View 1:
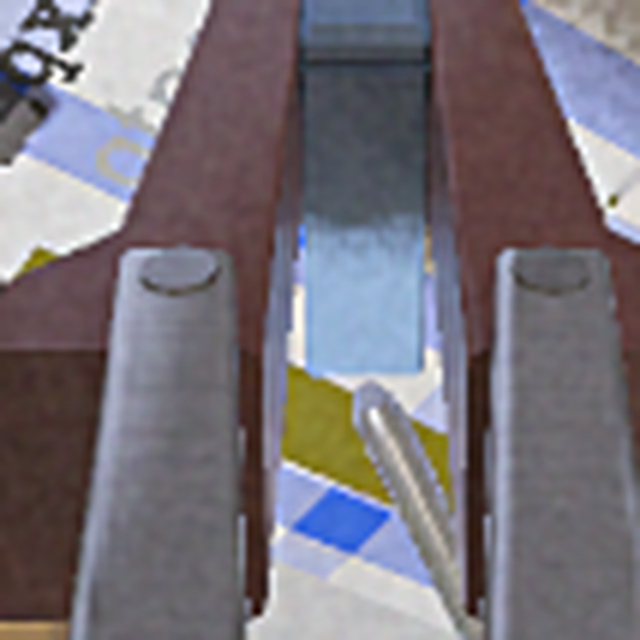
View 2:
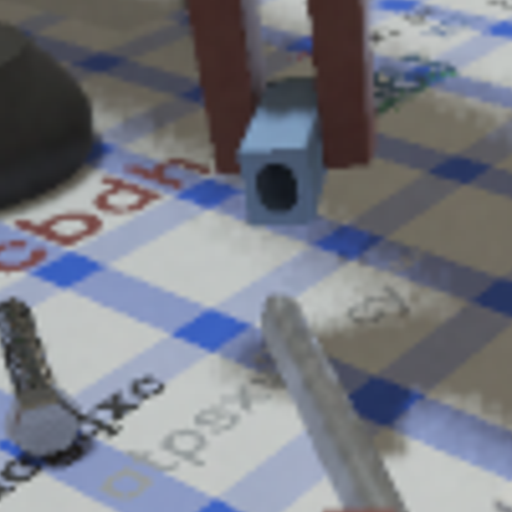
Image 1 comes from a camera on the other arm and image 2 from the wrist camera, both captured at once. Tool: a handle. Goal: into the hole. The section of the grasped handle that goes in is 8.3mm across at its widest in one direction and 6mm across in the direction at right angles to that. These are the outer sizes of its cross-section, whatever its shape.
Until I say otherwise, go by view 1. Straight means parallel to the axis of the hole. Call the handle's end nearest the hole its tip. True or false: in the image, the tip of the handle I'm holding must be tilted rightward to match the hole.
True

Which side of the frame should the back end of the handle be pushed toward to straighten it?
Left

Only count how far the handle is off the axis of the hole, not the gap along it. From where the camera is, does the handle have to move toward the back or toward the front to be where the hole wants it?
front

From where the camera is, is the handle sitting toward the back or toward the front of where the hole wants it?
back

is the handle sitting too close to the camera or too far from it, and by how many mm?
too far from the camera, 11.9 mm
